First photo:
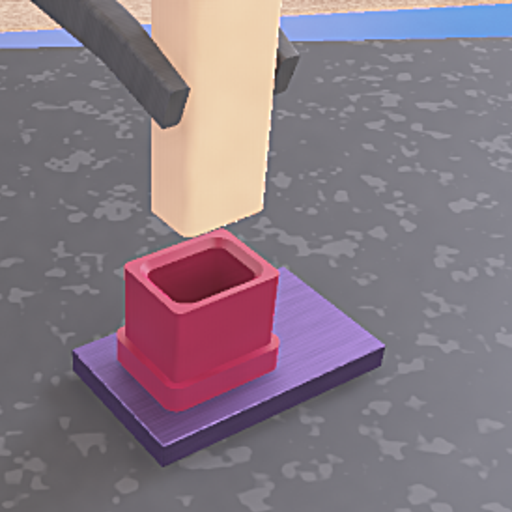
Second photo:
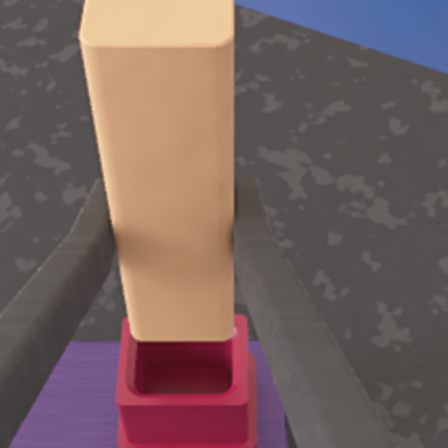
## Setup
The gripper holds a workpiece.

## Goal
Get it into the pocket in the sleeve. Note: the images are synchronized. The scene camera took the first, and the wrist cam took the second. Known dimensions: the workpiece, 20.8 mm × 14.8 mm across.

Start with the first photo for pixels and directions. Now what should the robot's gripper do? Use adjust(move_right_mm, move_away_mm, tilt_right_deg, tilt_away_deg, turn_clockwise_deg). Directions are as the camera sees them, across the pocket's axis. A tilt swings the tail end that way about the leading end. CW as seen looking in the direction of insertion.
adjust(-0.3, 2.0, 1, 1, 0)
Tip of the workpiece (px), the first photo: (206, 208)
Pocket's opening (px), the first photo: (201, 269)
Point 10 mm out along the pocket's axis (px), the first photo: (203, 230)
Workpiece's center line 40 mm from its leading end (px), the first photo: (215, 18)
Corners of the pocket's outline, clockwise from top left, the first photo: (142, 267), (220, 238), (261, 271), (181, 302)
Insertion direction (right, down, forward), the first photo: [0.00, 0.72, 0.70]
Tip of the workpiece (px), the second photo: (183, 310)
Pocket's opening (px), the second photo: (183, 358)
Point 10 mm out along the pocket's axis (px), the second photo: (180, 334)
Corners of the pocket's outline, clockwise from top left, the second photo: (136, 328), (232, 327), (232, 390), (131, 391)
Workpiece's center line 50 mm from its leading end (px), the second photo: (169, 140)
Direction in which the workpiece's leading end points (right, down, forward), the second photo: [0.01, 0.64, 0.77]
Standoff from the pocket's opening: 1.7 cm
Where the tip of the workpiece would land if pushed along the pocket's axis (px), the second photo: (188, 351)
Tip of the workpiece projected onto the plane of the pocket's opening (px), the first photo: (202, 274)
